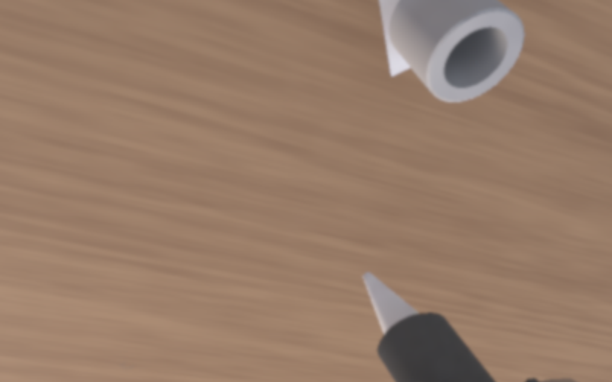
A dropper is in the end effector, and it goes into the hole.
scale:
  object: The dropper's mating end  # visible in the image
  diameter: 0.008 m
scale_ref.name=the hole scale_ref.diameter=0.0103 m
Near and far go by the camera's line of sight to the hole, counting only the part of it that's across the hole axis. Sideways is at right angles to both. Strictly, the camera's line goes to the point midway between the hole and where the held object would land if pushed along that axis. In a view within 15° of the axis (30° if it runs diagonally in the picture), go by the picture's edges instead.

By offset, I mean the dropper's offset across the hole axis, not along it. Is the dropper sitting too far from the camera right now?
Yes
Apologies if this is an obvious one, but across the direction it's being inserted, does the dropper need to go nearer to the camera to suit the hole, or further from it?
nearer
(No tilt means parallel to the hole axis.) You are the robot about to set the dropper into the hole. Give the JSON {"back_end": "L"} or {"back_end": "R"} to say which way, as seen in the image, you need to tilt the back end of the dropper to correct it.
{"back_end": "L"}
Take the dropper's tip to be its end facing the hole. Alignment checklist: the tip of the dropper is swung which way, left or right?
left
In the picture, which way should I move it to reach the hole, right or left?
right
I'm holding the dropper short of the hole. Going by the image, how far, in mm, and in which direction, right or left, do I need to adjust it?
33.9 mm, right
